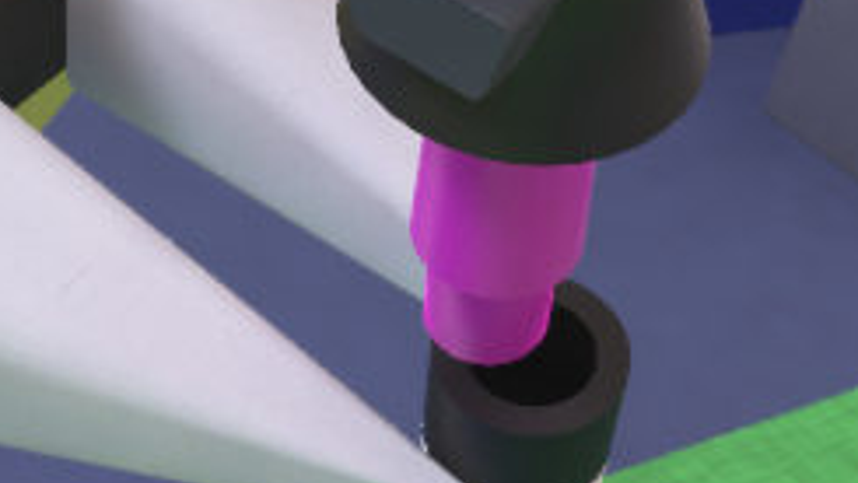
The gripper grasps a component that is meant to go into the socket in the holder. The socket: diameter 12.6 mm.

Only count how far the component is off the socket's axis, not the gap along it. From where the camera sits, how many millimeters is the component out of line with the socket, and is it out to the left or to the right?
4.7 mm, to the left
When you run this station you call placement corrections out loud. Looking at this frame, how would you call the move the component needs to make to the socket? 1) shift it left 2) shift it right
2
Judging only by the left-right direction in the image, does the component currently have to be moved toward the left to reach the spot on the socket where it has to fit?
No
